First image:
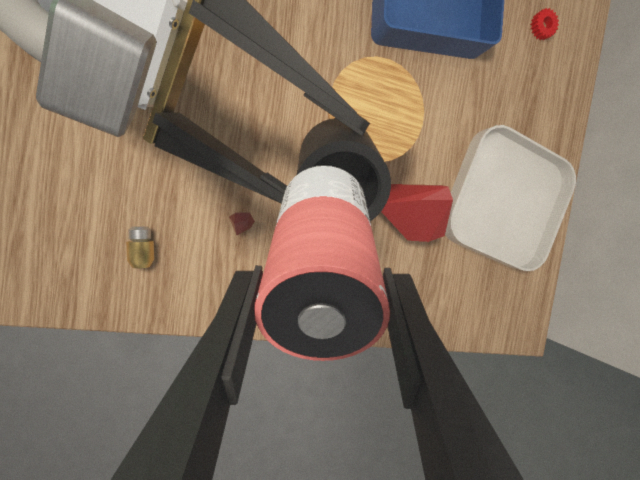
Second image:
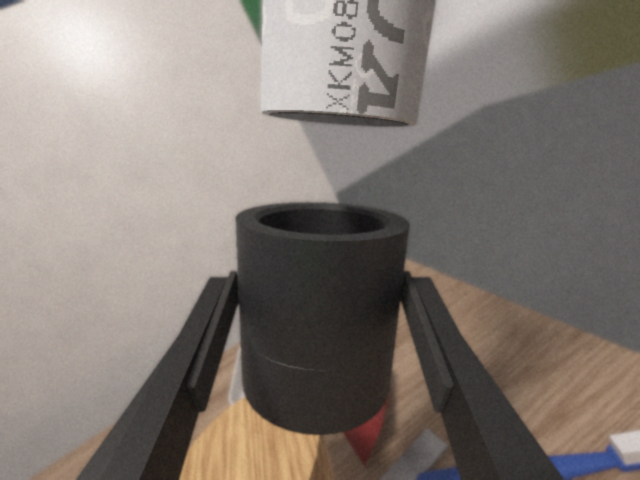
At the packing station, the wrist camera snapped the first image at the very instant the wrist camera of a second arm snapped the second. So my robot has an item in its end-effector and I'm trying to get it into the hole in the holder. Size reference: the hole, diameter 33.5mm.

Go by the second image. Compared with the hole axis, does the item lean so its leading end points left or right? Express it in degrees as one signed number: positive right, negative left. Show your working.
Leading end at (338, 121)
20 mm back along its center line: (347, 13)
If it were straight, that would be at (343, 13)
The difference has a component of 3.7 px right
At about 5.05 px/mm, that's 3.7 / 5.05 = 0.7 mm
Its tail end leans asin(0.7 / 20) = 2° that way, so its leading end points left
=> -2
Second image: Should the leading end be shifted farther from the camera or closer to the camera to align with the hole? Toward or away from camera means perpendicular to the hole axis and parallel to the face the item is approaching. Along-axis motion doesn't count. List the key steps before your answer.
The second image: leading end at (338, 121), hole at (322, 216)
The first image: leading end at (324, 205), hole at (343, 189)
Let g be the gap along the axis, d the offset away from the second image's camera, and s the offset to the right in the second image
s ≈ 2.7 mm
In the second image it looks 20.7 mm out along the axis: 0.98 g + 0.21 d = 20.7
In the first image it looks -8.7 mm across the axis (right is positive): 0.7 d - 0.71 s = -8.7
Solving: g = 23.2 mm, d = -9.7 mm
=> farther
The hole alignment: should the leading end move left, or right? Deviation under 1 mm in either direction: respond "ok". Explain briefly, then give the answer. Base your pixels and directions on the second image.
Leading end at (338, 121), hole at (322, 216)
Gap along the axis ≈ 23.3 mm
Pushed straight in, it lands at (332, 225)
Its miss has a component of 10.6 px right
Scale that way ≈ 3.97 px/mm
Offset = 10.6 / 3.97 = 2.7 mm
=> left
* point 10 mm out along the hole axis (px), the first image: (344, 198)
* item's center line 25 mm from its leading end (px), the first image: (323, 238)
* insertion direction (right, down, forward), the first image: [-0.01, -0.53, 0.85]
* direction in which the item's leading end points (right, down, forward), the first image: [0.02, -0.55, 0.84]
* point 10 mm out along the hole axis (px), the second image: (324, 178)
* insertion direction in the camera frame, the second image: [-0.04, 0.96, 0.29]
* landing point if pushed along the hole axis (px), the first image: (322, 183)
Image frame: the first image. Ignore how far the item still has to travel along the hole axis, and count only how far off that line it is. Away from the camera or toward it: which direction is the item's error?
Toward the camera.
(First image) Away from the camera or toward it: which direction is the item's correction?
Away from the camera.
